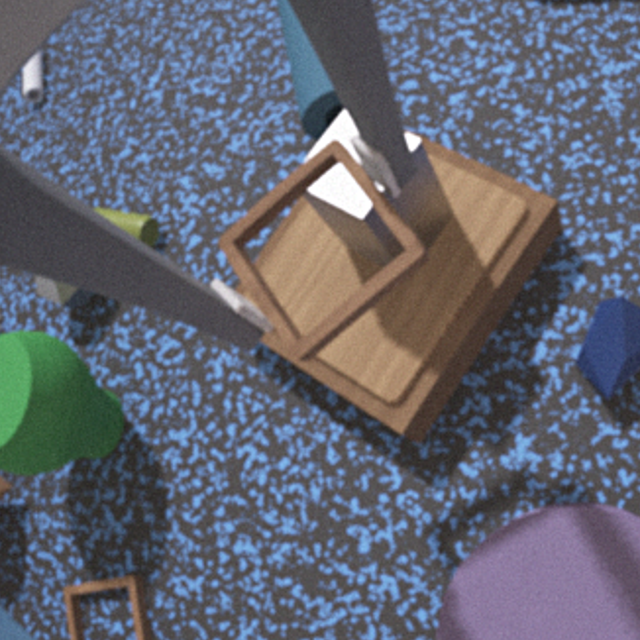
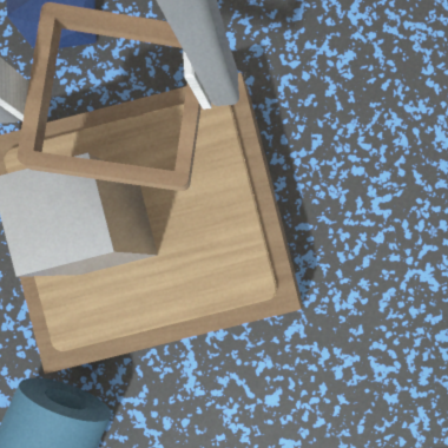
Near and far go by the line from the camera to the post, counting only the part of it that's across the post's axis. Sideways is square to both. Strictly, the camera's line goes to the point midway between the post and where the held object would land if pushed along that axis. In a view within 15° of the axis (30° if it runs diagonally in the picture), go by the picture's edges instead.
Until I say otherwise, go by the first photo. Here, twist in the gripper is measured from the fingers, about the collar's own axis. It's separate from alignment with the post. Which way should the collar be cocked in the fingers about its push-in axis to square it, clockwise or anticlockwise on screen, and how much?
anticlockwise, 11°
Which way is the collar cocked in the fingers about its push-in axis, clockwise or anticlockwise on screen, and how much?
clockwise, 11°
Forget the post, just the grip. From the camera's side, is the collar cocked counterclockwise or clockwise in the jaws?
clockwise
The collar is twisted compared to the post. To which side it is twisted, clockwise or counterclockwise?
Clockwise
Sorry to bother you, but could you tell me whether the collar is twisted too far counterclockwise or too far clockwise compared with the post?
Clockwise
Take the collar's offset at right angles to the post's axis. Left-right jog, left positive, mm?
-18.4 mm
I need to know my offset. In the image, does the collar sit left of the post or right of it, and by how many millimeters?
Left of it, 18.4 mm
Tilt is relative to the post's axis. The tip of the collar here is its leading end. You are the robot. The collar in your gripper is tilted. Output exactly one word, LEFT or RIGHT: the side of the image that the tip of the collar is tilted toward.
RIGHT
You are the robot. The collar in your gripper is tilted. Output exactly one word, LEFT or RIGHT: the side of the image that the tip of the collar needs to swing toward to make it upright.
LEFT
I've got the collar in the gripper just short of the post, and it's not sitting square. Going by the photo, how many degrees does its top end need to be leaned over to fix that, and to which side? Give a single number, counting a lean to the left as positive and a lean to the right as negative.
-6°
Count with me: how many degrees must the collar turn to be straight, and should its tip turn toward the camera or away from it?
6 degrees, toward the camera.
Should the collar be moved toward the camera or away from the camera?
away from the camera
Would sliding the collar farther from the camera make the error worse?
No
